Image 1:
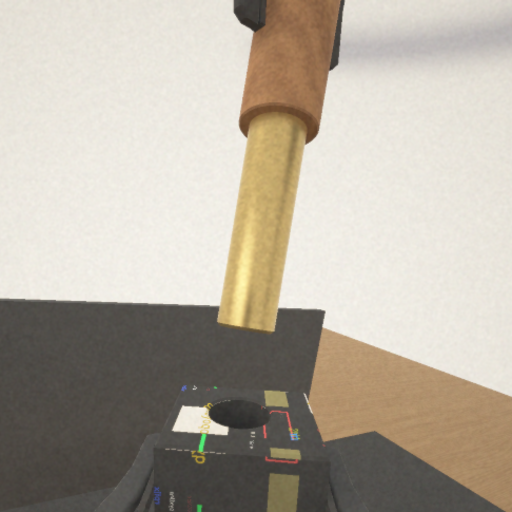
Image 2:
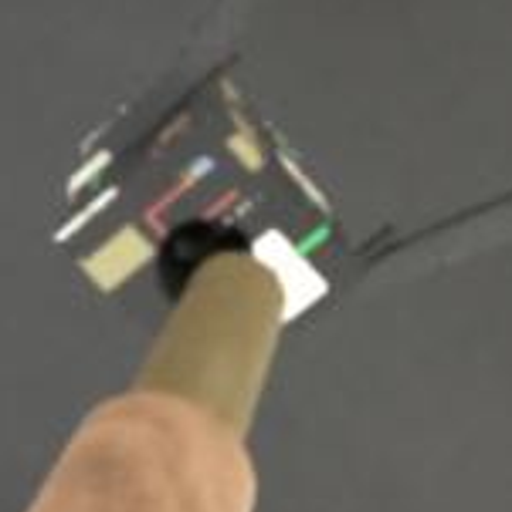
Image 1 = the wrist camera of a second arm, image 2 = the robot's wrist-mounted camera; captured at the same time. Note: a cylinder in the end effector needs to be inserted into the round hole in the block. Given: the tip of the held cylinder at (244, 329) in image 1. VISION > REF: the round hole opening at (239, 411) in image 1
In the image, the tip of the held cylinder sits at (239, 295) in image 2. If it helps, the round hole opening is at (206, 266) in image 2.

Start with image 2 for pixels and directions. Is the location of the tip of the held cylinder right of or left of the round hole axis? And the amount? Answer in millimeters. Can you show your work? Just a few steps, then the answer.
Tip at (239, 295), round hole at (206, 266)
Gap along the axis ≈ 31.4 mm
Pushed straight in, it lands at (228, 244)
Its miss has a component of 25.8 px right
Scale that way ≈ 4.71 px/mm
Offset = 25.8 / 4.71 = 5.5 mm
So: Right, 5.5 mm
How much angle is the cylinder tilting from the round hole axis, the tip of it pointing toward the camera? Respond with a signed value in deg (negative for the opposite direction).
1
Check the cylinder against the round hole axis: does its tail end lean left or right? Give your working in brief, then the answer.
Tip at (239, 295)
50 mm back along its center line: (182, 424)
If it were straight, that would be at (264, 415)
The difference has a component of 82.6 px left
At about 6.96 px/mm, that's 82.6 / 6.96 = 11.9 mm
Its tail end leans asin(11.9 / 50) = 14° that way, so its tip points right
So: Left
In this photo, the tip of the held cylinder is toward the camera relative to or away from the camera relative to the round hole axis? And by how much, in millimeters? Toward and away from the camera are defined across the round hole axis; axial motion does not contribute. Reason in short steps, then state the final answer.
Image 2: tip at (239, 295), round hole at (206, 266)
Image 1: tip at (244, 329), round hole at (239, 411)
Let g be the gap along the axis, d the offset away from image 2's camera, and s the offset to the right in image 2
s ≈ 5.5 mm
In image 2 it looks 6.1 mm out along the axis: 0.33 g + 0.95 d - 0.03 s = 6.1
In image 1 it looks 24.9 mm out along the axis: 0.89 g + 0.24 d - 0.39 s = 24.9
Solving: g = 31.6 mm, d = -4.4 mm
So: Toward, 4.4 mm
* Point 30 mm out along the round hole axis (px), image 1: (243, 329)
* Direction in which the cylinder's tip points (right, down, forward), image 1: [-0.16, 0.99, 0.01]
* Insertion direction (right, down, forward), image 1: [-0.03, 0.98, 0.20]
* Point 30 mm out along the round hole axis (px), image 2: (213, 316)
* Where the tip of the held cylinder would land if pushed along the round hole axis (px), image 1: (240, 421)
